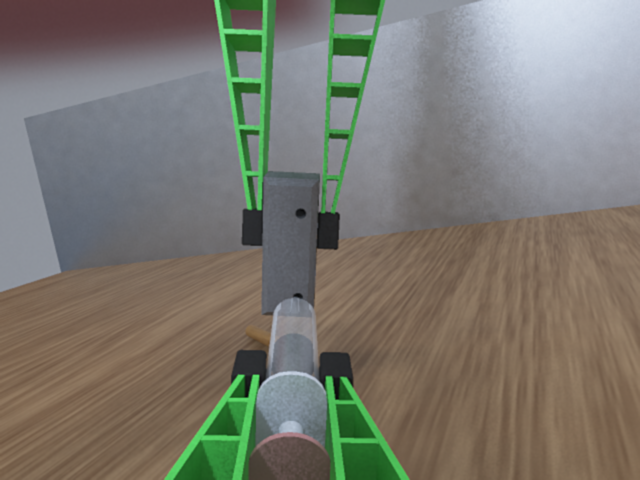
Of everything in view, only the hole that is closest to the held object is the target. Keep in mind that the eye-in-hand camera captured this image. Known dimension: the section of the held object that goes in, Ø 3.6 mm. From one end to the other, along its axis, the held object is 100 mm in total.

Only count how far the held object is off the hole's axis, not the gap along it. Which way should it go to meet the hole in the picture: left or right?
Right
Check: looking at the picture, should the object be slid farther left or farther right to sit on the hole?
Farther right
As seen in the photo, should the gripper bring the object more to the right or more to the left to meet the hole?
It should bring it more to the right.
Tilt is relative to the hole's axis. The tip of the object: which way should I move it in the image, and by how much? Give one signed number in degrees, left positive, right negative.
-3°
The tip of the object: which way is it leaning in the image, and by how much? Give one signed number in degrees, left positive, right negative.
3°
